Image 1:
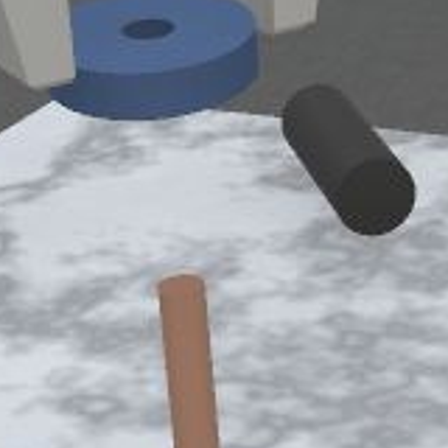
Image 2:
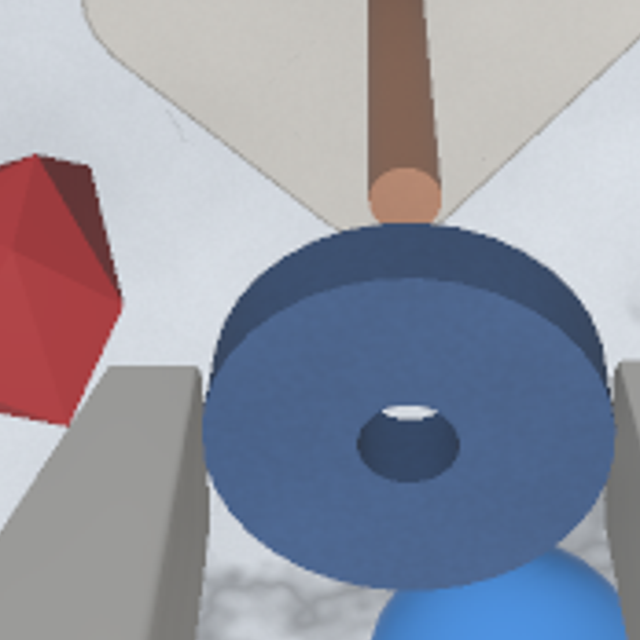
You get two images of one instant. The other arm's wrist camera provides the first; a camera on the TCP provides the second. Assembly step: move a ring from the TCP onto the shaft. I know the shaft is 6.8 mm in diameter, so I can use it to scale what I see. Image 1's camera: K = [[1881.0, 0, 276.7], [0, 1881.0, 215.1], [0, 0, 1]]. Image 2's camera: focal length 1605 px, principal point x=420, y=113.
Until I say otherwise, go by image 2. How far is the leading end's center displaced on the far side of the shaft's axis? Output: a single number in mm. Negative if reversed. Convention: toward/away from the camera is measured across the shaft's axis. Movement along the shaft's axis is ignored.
-2
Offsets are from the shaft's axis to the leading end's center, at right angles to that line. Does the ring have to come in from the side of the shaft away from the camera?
No
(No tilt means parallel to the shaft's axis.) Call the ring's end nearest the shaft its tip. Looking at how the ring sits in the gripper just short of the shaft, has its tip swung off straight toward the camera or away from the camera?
Its tip has swung 5° toward the camera.
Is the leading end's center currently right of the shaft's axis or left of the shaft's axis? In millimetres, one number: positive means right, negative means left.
0
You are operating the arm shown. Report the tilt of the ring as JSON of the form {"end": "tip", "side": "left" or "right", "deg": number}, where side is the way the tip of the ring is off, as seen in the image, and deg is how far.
{"end": "tip", "side": "right", "deg": 2}
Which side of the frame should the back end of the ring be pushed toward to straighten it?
Right
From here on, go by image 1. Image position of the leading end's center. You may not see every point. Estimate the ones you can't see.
x=152, y=75
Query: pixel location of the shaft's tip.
x=181, y=284
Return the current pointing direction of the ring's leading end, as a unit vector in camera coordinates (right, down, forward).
[0.06, 0.88, 0.47]
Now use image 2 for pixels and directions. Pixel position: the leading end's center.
x=409, y=382
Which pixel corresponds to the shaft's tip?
x=405, y=200
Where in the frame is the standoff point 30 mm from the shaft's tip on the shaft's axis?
x=414, y=392
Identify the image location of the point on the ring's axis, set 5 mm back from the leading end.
x=408, y=427
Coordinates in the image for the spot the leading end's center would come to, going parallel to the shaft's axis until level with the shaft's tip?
x=400, y=184
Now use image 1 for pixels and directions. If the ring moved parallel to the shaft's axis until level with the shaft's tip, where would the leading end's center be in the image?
x=173, y=281
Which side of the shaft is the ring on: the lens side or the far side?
the far side
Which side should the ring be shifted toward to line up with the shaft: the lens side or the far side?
the lens side
